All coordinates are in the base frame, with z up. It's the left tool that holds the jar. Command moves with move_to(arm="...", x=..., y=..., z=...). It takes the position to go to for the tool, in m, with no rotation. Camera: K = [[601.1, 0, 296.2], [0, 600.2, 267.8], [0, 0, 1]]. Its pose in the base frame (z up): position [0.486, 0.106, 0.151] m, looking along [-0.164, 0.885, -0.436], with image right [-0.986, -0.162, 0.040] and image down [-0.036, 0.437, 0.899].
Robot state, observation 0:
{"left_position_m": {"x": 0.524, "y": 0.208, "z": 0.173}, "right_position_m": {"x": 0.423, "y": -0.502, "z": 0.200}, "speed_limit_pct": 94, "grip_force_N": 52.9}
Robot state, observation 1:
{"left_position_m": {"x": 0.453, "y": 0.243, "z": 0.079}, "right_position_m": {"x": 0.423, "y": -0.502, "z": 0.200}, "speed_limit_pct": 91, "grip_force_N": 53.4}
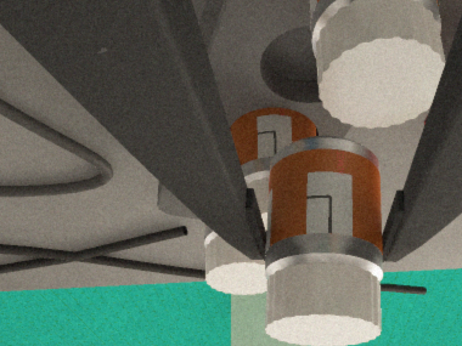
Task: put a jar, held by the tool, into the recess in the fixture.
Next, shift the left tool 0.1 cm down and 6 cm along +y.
move_to(arm="left", x=0.453, y=0.303, z=0.078)
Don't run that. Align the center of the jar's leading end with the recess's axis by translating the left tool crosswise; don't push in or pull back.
move_to(arm="left", x=0.455, y=0.243, z=0.079)
